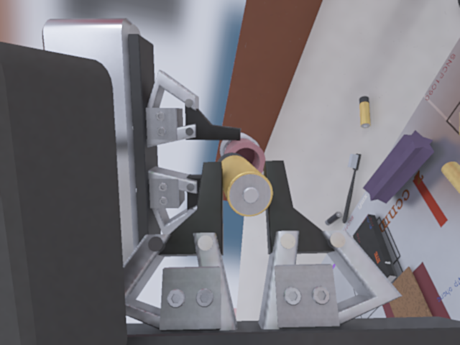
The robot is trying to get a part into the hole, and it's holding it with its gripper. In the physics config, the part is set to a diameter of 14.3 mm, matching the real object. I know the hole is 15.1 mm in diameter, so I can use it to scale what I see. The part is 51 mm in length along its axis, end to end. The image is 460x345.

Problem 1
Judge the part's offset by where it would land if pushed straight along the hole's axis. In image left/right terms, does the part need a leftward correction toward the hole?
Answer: No
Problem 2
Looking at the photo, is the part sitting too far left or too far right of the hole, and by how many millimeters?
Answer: Too far left, 9 mm
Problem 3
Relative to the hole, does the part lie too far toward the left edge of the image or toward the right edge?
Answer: It lies too far toward the left edge.
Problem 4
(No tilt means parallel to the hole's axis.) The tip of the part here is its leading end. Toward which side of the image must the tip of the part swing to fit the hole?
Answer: Right
